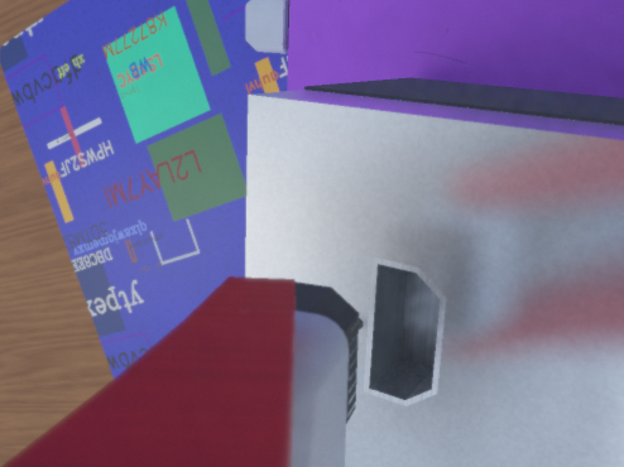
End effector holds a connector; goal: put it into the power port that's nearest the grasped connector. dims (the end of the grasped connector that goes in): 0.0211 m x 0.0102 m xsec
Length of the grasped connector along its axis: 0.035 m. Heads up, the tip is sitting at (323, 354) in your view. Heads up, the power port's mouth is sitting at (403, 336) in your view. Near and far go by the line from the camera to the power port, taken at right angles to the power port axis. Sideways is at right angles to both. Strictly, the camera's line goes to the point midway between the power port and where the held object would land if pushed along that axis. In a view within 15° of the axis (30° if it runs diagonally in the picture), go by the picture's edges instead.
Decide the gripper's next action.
Tilt the connector's tail end 9.0 degrees toward the top of the picture and 6.6 degrees to the far side, pivoting on its tip. Shift the connector 5.5 mm toward the bottom of the picture and 3.4 mm to the near side. Then slide it straight in.
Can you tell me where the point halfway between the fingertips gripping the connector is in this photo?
(264, 422)
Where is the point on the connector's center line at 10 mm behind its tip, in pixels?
(296, 389)
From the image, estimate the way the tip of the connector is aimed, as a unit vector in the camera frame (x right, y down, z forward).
[0.28, -0.24, 0.93]
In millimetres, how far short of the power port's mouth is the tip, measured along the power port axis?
13.8 mm
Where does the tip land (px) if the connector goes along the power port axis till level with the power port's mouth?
(368, 320)
